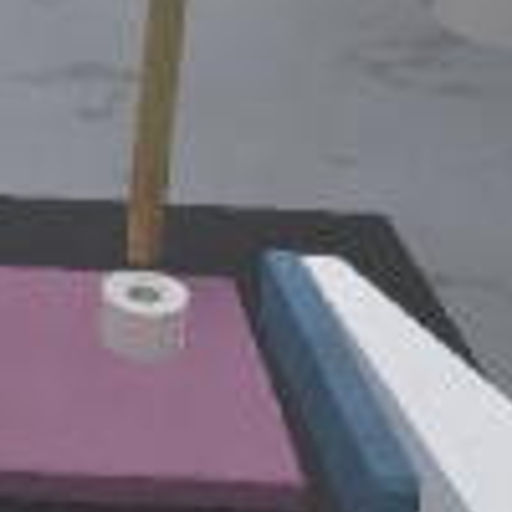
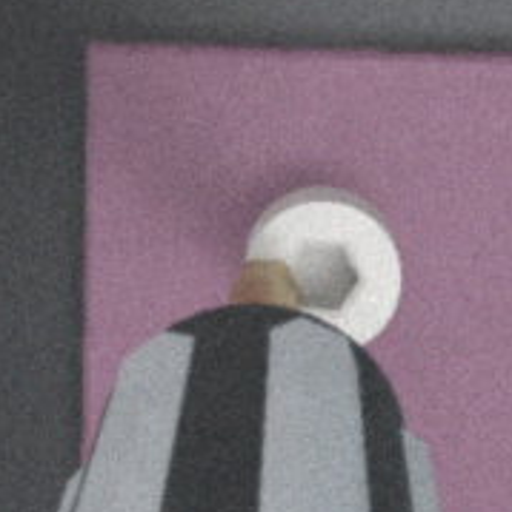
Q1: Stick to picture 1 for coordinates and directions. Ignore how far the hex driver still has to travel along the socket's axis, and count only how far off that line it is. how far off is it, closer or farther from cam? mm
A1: farther, 4 mm
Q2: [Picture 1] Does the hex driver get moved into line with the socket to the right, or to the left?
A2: right
